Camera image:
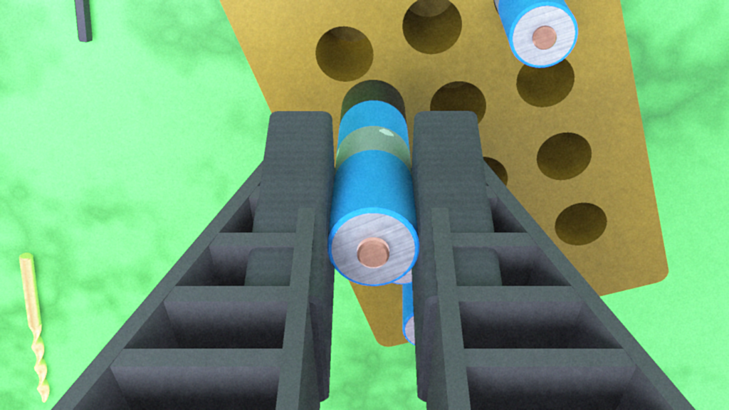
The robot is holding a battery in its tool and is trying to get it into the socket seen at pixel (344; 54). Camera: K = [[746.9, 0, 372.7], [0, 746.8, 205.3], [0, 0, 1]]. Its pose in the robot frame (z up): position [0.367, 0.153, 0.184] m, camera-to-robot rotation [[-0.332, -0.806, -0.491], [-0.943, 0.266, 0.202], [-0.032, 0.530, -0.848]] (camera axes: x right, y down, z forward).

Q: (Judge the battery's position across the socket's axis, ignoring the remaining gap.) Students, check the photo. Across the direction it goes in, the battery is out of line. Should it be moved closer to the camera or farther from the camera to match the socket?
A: Closer
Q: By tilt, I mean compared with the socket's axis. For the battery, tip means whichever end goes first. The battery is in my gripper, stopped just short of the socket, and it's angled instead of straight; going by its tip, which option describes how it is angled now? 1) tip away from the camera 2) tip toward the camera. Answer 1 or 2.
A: 1
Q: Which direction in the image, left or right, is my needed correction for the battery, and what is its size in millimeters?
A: Left, 6 mm
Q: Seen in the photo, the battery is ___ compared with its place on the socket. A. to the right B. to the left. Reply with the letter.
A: A
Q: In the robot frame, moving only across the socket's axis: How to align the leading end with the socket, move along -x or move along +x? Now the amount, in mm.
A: +x, 3 mm
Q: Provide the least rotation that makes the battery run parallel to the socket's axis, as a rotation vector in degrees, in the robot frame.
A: [-3, -3, 0]
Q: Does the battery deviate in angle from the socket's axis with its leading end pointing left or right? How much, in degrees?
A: Left, 1 deg
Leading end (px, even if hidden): (373, 109)
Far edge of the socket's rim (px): (341, 81)
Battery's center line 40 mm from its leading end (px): (373, 231)
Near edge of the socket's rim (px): (347, 26)
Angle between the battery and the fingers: 18 deg
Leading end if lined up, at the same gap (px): (336, 100)
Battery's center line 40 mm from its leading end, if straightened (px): (362, 249)
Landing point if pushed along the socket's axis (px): (376, 62)
